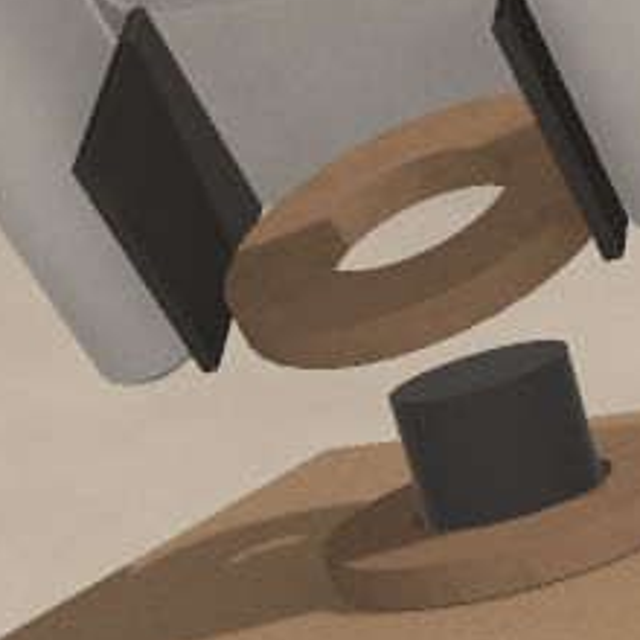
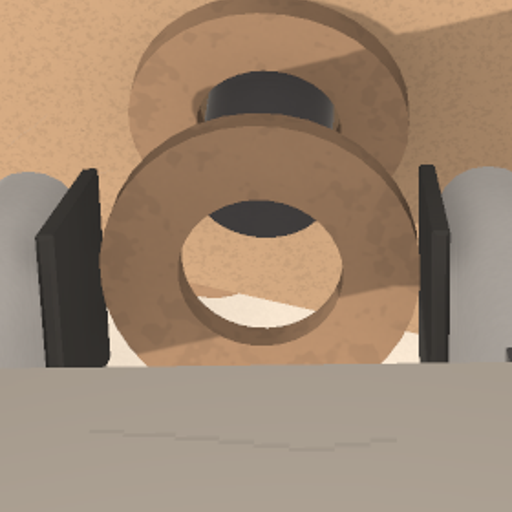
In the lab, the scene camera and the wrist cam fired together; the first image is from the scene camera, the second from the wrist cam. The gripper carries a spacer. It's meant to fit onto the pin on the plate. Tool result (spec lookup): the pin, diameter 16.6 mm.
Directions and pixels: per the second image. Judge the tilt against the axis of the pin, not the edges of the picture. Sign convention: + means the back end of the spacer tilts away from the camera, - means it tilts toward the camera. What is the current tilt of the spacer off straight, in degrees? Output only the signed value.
-19
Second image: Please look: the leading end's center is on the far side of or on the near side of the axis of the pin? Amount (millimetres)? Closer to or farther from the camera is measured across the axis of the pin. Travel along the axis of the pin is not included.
near side, 0.8 mm
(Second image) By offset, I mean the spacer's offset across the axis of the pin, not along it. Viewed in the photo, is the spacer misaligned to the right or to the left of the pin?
Right
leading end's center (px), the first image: [427, 246]
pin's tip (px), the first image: [477, 370]
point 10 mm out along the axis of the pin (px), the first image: [446, 263]
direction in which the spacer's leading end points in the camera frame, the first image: [0.45, 0.73, 0.52]
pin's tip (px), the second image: [262, 190]
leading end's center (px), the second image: [262, 257]
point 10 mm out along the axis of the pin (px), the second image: [255, 249]
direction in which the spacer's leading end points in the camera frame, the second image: [-0.01, -0.41, 0.91]
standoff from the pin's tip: 12.0 mm
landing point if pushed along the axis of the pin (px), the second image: [269, 186]
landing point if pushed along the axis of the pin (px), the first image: [464, 375]
